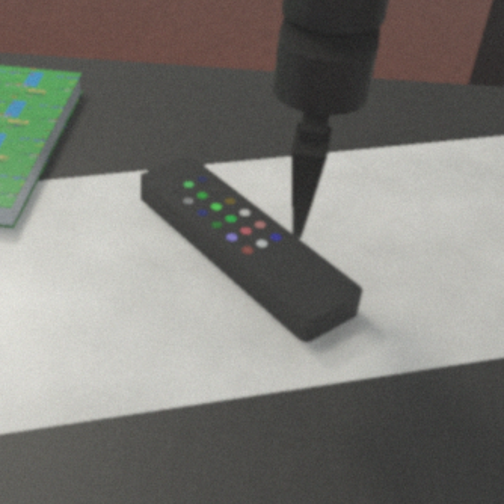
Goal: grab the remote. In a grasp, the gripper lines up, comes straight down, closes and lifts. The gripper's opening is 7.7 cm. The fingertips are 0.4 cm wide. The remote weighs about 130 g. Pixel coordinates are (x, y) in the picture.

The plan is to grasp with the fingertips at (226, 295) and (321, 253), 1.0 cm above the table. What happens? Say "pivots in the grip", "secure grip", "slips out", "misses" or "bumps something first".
secure grip
